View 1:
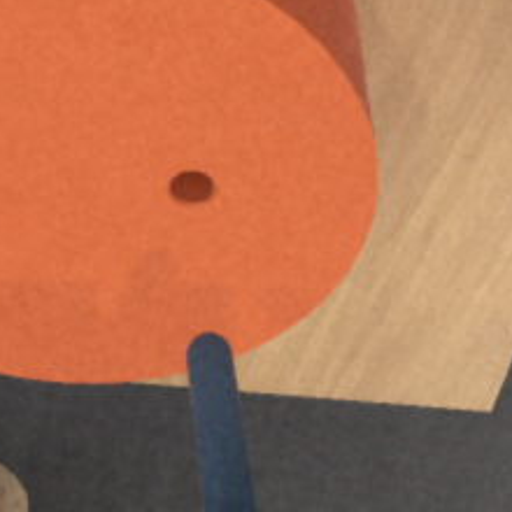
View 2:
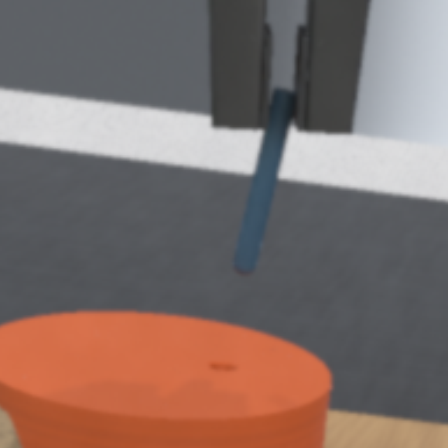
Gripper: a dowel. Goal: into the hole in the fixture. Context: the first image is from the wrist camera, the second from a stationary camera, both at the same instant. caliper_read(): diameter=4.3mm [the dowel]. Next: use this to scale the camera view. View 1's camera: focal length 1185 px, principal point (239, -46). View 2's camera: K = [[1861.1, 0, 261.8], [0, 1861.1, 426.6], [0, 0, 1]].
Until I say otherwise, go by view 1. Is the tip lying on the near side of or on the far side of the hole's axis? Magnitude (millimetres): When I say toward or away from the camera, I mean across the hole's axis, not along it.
1.4 mm to the far side
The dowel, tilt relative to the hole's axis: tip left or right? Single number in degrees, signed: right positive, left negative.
-8
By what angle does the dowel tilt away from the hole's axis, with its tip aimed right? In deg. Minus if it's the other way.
-8
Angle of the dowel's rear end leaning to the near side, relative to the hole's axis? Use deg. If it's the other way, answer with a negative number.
-1
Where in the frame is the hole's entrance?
(192, 189)
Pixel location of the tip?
(206, 337)
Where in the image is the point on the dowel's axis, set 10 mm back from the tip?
(220, 433)
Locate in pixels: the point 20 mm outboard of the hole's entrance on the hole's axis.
(186, 350)
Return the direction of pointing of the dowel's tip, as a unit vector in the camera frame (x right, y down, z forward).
[-0.14, -0.57, 0.81]
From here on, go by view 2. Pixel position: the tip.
(242, 274)
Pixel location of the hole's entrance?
(222, 366)
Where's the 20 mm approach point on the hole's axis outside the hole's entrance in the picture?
(233, 257)
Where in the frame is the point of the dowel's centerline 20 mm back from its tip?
(268, 164)
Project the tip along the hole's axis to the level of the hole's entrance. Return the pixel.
(232, 369)
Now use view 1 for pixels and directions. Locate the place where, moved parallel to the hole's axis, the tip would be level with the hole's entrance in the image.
(209, 199)
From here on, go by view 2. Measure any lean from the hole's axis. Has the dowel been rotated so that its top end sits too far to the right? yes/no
yes
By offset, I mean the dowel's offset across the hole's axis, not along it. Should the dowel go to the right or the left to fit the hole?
It should go to the left.
